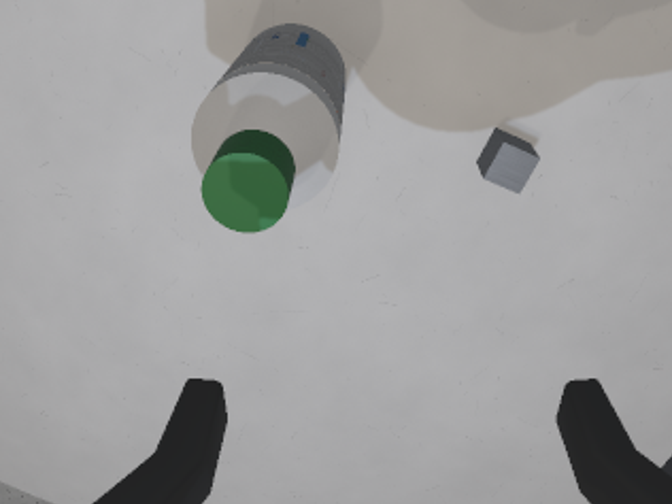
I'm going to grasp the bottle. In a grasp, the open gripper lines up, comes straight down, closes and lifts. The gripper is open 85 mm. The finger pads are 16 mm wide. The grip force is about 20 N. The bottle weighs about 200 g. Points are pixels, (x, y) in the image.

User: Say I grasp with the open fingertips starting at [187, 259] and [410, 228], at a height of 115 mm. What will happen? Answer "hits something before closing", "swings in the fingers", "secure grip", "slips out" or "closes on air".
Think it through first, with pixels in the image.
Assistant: Way in: clear.
Between the pads: nothing. They close 12 mm to the side of it.
Answer: closes on air
